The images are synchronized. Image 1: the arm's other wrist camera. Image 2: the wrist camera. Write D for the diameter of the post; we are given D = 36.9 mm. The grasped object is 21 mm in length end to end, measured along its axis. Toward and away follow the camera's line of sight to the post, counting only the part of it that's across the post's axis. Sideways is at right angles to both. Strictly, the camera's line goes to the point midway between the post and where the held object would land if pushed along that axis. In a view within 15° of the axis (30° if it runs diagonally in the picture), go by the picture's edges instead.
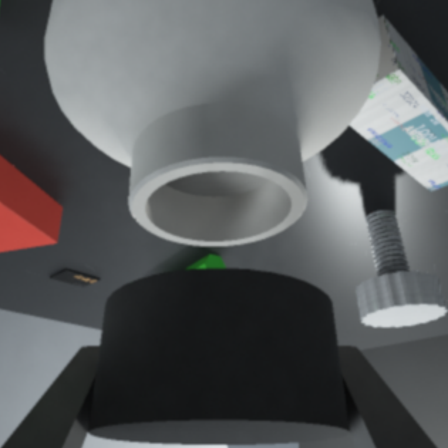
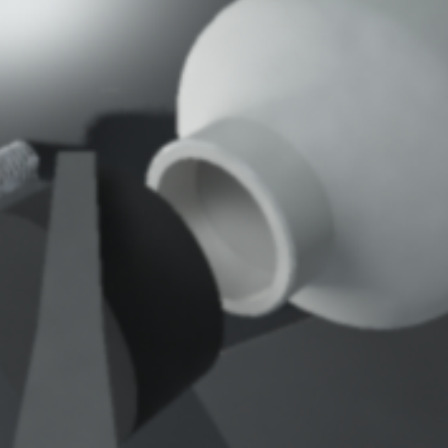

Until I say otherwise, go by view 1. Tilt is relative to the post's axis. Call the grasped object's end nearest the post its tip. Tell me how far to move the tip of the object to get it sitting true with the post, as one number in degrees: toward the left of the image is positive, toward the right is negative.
1.8°
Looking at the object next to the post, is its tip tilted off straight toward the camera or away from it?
Its tip is tilted off away from the camera.
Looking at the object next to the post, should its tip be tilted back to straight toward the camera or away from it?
Its tip should be tilted back toward the camera.
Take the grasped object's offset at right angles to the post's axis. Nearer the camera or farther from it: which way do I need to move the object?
Nearer the camera.
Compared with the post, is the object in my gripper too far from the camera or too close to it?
It's too far from the camera.
